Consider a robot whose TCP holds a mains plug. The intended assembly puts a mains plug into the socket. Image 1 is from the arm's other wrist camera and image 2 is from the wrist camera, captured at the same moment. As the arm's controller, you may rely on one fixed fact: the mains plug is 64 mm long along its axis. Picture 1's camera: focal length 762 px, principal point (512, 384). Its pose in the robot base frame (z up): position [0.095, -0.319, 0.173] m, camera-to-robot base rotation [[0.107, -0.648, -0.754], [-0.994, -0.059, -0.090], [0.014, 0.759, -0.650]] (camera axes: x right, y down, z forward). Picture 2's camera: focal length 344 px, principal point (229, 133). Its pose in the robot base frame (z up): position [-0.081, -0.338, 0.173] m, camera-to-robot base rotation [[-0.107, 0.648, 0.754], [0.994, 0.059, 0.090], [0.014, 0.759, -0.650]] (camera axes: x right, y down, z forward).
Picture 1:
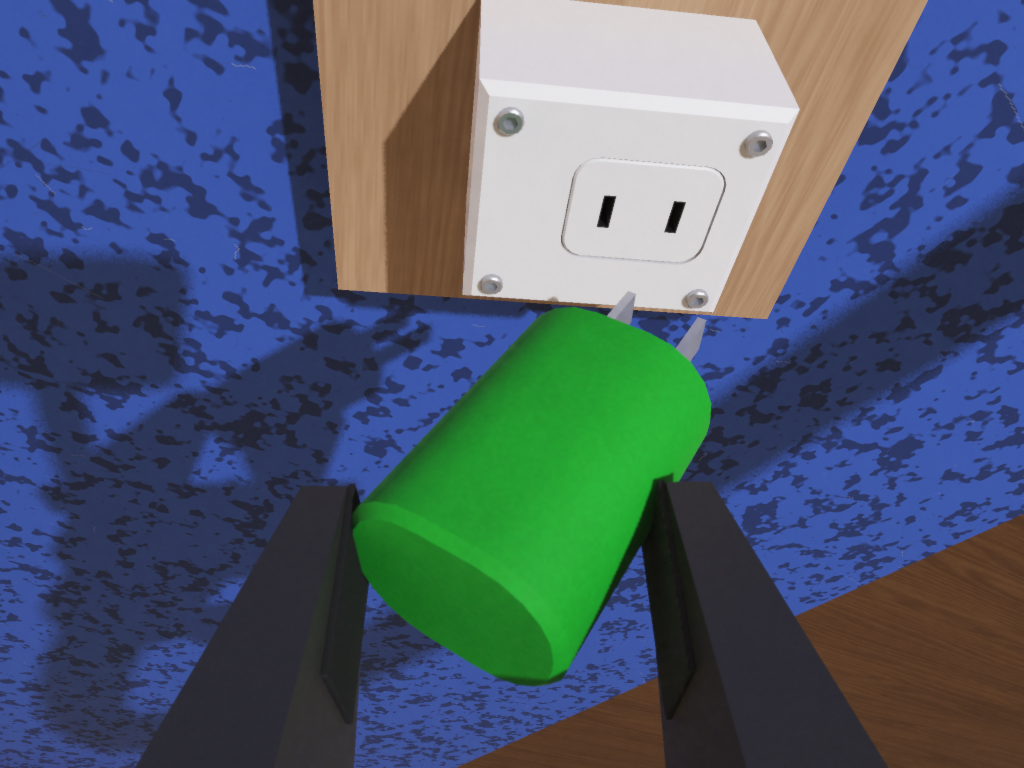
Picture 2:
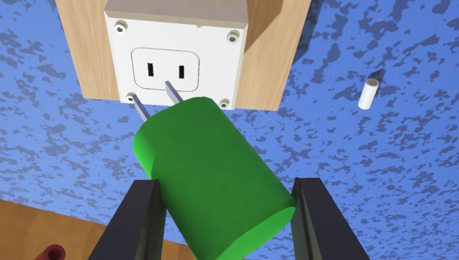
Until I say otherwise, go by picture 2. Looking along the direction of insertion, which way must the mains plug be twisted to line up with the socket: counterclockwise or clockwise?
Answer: clockwise
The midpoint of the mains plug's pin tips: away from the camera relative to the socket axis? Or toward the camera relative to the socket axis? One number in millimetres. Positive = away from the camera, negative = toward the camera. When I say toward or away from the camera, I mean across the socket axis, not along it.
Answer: -5.5
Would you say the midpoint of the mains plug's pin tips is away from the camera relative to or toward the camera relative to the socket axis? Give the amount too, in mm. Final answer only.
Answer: toward, 5.5 mm
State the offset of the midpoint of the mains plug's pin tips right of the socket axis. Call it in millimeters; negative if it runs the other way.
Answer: -4.0
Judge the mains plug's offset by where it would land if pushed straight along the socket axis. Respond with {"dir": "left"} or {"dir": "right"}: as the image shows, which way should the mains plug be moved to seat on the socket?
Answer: {"dir": "right"}
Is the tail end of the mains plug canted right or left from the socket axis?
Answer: right
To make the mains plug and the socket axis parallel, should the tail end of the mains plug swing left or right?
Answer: left
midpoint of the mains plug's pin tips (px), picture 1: (664, 318)
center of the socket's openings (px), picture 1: (640, 214)
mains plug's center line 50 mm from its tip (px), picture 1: (509, 523)
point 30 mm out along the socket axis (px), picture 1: (664, 333)
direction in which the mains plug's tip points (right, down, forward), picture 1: [0.53, -0.59, 0.62]
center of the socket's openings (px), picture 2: (166, 71)
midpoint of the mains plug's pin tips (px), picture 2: (151, 93)
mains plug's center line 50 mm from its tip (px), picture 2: (226, 201)
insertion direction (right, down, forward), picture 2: [-0.01, -0.76, 0.65]
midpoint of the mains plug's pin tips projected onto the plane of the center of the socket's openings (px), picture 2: (158, 58)
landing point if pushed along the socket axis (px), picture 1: (648, 242)
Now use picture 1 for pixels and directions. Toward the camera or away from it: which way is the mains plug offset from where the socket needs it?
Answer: Away
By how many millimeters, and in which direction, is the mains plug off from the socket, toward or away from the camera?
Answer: 6.8 mm away from the camera
